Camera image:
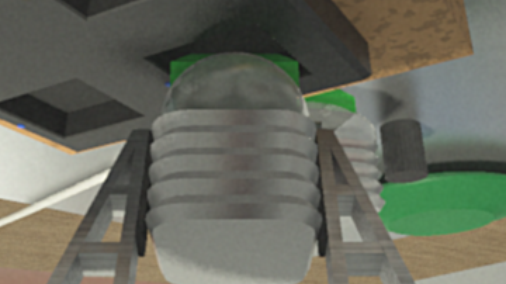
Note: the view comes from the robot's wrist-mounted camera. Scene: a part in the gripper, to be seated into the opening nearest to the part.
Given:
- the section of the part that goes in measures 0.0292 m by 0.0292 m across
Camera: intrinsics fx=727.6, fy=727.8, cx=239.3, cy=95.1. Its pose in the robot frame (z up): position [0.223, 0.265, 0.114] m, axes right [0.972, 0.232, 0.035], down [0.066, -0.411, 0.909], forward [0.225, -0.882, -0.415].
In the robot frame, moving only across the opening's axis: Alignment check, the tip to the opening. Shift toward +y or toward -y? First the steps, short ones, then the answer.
Move to the right ≈ -1.0 mm, along [0.97, 0.24, 0.00]
Move further from the camera ≈ -2.0 mm, along [0.24, -0.97, 0.00]
y: -1.0 × 0.24 + -2.0 × -0.97 = 1.7 mm
So: +y

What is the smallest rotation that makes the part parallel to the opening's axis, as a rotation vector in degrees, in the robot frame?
[6, 4, 0]

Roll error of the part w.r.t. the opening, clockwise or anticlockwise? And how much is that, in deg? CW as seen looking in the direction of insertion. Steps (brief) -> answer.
Across its tip, its midline runs from (194, 77) to (275, 77)
Matched to the opening, that would run from (200, 87) to (271, 66)
So it's rolled about 29° clockwise
So: clockwise, 29°

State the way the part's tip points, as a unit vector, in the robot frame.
[0.06, -0.11, -0.99]

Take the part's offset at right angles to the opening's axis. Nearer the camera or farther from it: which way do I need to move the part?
Nearer the camera.

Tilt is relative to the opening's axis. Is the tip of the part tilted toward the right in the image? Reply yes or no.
yes

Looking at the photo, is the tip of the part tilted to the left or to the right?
To the right.

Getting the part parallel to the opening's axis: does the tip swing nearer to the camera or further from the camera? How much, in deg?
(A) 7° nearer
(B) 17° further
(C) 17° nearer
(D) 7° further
A

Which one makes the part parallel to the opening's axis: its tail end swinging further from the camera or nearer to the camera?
further

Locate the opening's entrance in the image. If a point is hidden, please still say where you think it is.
(230, 66)

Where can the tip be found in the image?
(234, 77)

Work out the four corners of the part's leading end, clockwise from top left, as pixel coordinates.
(191, 53), (277, 53), (274, 98), (196, 98)

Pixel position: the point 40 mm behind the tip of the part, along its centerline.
(234, 227)

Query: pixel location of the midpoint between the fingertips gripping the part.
(232, 139)

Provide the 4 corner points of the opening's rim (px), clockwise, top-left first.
(145, 57), (255, 24), (310, 74), (209, 100)

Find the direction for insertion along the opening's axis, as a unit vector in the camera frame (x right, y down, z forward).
[-0.03, -0.91, 0.41]

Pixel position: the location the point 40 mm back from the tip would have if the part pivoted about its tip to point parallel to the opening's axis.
(240, 234)

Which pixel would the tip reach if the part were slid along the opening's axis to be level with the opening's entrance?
(234, 69)
